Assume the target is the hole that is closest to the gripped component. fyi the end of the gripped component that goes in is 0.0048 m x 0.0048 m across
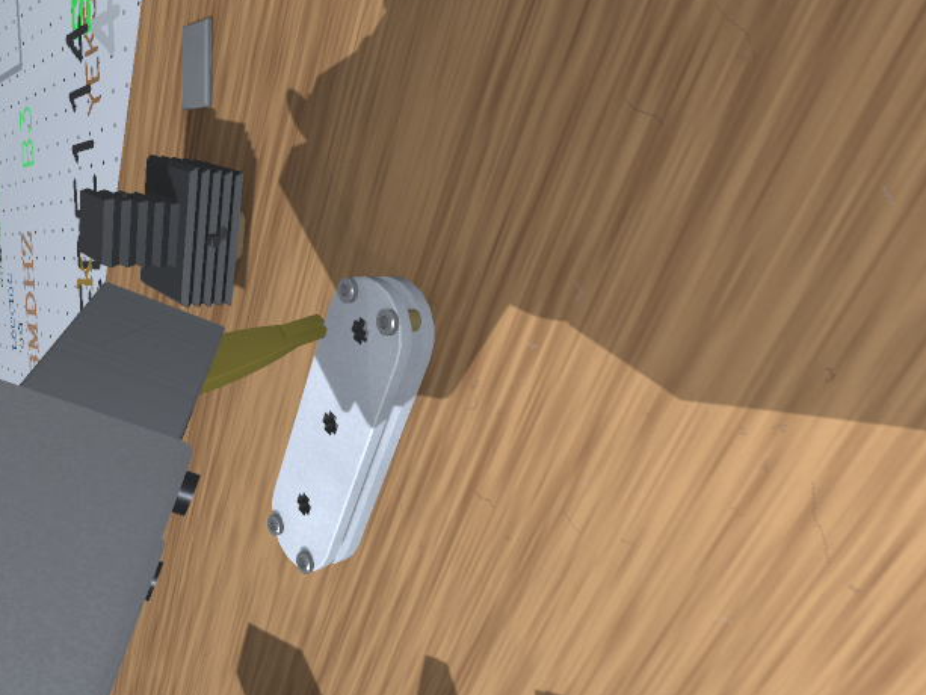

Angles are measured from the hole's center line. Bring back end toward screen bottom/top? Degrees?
Toward screen top, 12°
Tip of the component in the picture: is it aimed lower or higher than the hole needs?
higher
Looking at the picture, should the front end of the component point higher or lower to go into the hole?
lower
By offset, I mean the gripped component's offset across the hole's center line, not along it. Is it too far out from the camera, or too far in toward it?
Too far in toward the camera, 1.0 mm.
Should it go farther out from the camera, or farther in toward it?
Farther out from the camera, 1.0 mm.
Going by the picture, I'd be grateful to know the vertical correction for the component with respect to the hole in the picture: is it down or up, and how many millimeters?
Down, 1.7 mm
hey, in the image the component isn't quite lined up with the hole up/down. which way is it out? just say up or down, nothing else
up
